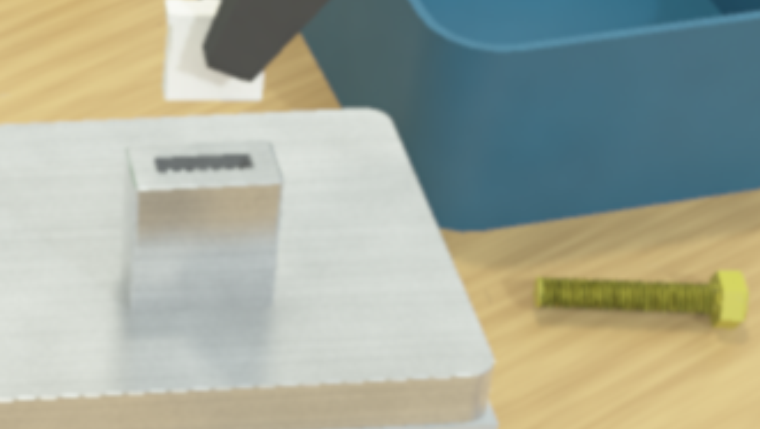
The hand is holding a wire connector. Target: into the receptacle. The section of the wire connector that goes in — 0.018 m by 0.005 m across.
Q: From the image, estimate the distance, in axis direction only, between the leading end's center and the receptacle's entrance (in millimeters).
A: 11.8

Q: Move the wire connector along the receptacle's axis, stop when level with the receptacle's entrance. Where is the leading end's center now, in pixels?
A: [208, 147]

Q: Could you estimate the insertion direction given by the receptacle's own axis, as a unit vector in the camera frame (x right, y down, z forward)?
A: [0.00, 0.84, 0.54]

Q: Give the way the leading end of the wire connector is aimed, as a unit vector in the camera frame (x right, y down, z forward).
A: [-0.04, 0.84, 0.54]

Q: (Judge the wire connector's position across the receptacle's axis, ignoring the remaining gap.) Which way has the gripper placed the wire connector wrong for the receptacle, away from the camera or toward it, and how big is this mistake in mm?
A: Away from the camera, 5.6 mm.

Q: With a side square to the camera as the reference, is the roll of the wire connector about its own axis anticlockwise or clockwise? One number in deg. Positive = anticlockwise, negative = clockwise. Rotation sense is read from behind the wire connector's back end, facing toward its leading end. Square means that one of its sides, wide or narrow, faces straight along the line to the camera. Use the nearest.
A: 10

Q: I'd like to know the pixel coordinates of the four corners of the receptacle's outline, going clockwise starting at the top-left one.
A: [153, 157], [249, 153], [254, 168], [157, 173]

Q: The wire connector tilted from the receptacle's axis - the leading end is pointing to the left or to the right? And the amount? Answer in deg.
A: 2 degrees left

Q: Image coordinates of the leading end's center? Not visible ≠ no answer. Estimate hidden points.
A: [211, 94]

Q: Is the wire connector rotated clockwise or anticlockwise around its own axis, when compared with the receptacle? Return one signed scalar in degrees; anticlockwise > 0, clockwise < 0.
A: -2

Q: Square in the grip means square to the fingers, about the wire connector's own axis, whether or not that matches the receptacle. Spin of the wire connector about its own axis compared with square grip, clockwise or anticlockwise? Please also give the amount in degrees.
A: 0 degrees
